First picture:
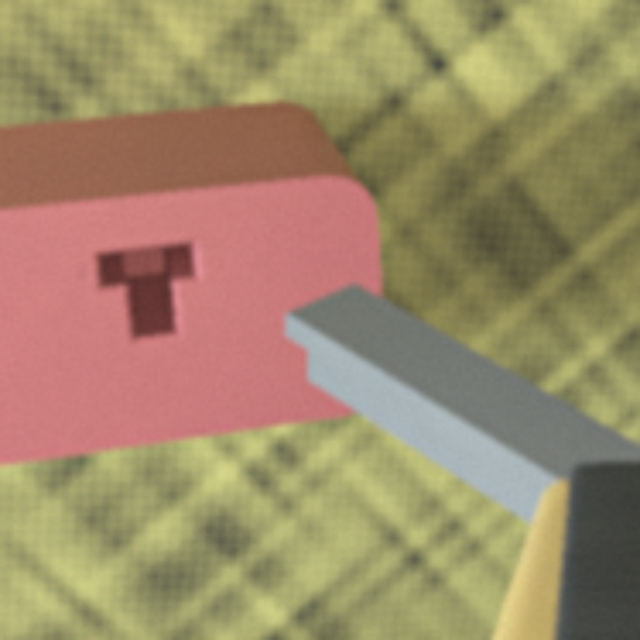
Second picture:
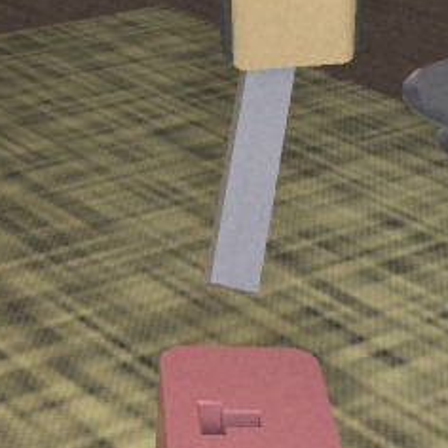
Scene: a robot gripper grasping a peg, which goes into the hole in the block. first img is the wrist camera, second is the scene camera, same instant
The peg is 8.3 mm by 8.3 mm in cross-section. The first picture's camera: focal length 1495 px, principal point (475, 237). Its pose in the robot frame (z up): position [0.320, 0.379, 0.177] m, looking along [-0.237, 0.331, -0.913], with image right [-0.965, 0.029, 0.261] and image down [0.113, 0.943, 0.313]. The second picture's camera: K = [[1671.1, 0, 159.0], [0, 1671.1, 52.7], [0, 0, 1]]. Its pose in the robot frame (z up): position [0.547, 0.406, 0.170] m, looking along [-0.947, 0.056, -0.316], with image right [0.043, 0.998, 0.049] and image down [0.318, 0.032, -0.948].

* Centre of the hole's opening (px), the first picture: (151, 293)
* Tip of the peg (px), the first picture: (321, 335)
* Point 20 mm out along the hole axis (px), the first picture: (165, 373)
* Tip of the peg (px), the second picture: (231, 288)
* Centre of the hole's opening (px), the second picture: (230, 418)
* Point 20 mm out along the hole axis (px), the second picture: (238, 303)
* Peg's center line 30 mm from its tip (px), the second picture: (261, 110)
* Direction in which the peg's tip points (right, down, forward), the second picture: [-0.18, 0.96, -0.22]
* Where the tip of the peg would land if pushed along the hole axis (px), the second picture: (225, 371)
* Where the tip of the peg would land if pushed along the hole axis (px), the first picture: (296, 280)
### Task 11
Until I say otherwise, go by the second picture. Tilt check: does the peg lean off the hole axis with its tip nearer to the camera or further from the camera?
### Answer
Nearer
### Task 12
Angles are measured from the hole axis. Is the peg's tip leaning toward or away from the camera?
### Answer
It's leaning toward the camera.
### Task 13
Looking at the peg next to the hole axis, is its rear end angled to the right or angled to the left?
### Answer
Right
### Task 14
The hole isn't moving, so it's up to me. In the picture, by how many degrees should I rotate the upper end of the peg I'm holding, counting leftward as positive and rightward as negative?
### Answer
5.7°
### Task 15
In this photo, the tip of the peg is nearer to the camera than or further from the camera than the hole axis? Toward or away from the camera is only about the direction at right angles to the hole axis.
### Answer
Further
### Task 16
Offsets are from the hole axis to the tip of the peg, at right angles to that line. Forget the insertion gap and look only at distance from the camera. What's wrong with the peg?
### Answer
Too far from the camera.
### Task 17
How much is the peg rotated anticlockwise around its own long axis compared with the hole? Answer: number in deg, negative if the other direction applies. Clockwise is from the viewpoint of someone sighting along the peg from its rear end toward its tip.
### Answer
0.8
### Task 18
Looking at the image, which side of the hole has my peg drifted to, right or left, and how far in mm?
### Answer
Left, 1.3 mm
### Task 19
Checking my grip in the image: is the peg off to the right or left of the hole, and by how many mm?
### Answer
Left, 1.3 mm
